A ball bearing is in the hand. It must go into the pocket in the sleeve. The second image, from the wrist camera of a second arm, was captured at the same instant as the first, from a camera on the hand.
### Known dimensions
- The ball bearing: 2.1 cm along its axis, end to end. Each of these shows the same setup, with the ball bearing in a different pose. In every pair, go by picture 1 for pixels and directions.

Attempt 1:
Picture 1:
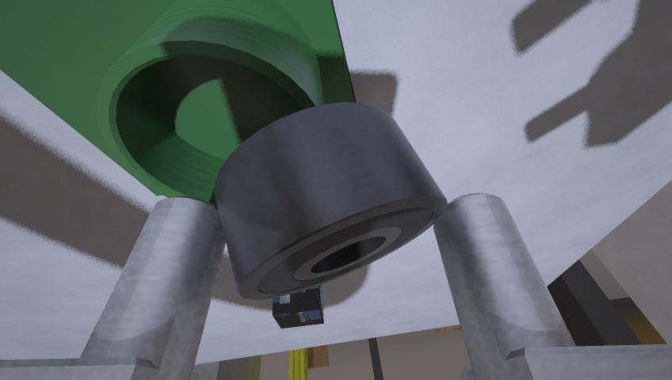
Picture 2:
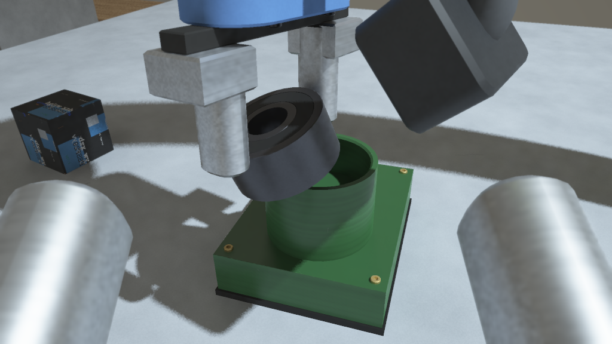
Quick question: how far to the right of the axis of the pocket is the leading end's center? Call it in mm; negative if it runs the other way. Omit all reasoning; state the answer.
22
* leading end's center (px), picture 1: [314, 176]
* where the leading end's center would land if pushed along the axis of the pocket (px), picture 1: [313, 153]

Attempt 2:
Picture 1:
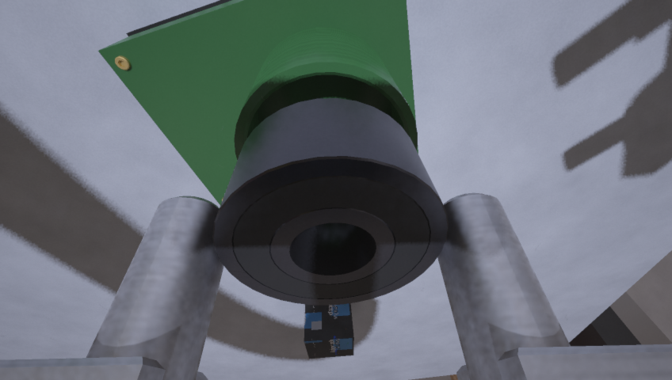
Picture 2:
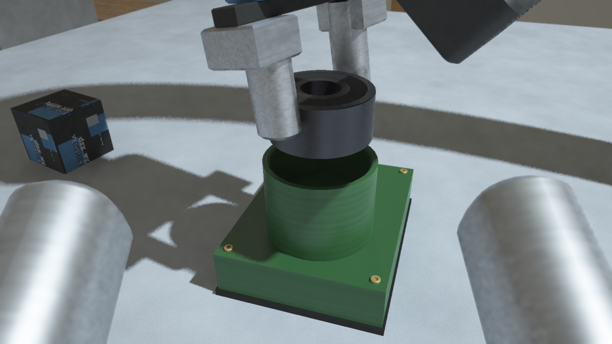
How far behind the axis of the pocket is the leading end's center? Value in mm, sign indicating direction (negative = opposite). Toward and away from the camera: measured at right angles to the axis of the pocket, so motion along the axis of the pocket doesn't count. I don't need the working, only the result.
0
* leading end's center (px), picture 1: [329, 184]
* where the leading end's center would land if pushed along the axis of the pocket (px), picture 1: [327, 156]

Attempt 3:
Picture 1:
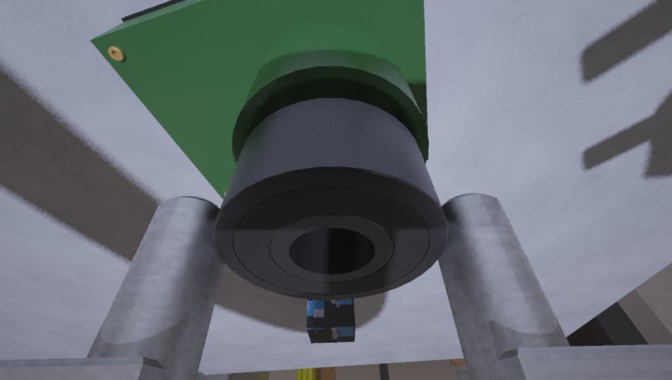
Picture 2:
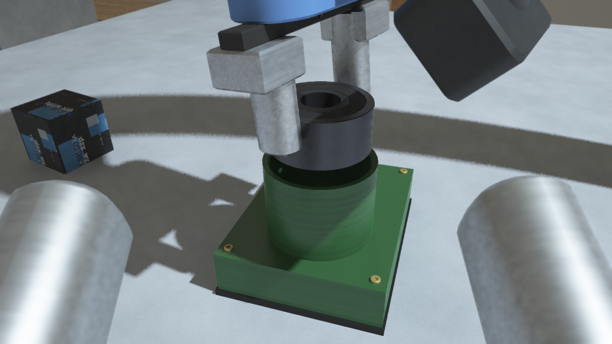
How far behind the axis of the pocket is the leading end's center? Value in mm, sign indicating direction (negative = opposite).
0
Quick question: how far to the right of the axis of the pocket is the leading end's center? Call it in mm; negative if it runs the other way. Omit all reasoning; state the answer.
0
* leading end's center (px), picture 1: [331, 181]
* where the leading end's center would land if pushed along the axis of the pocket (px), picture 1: [331, 163]
